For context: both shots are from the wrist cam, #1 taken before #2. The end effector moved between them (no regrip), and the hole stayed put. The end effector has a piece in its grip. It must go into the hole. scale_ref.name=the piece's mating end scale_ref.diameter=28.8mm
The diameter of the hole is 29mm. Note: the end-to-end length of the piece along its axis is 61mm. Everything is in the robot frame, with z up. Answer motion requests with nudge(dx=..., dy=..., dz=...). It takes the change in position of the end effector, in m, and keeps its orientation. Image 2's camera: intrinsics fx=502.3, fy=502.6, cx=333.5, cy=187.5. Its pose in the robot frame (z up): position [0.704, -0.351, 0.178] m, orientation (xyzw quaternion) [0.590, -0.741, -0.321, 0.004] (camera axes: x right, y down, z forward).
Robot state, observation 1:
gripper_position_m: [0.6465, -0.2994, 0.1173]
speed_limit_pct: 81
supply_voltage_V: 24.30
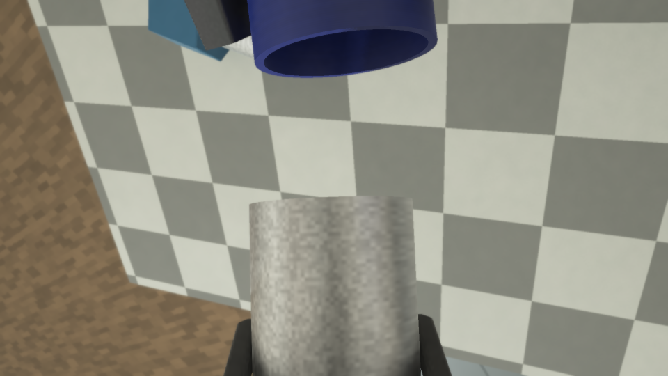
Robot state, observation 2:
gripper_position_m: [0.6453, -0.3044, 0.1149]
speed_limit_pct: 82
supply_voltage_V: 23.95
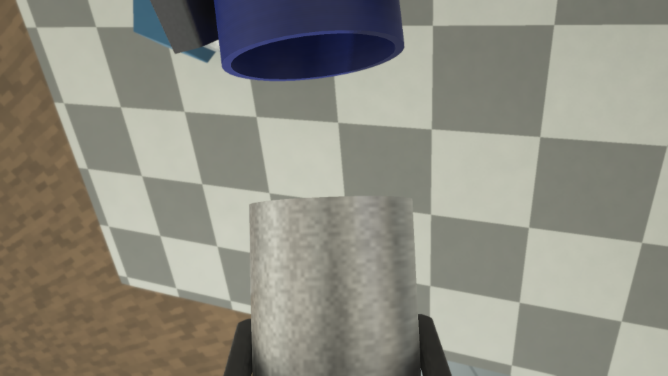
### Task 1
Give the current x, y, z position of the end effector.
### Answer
[0.6453, -0.3044, 0.1149]
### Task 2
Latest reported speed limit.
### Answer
82%
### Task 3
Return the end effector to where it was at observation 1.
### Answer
nudge(dx=0.0012, dy=0.0050, dz=0.0024)
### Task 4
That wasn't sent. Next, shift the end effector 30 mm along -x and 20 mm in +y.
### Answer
nudge(dx=-0.0300, dy=0.0200, dz=0.0000)
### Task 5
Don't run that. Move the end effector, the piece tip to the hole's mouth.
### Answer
nudge(dx=0.0231, dy=0.0000, dz=-0.0108)
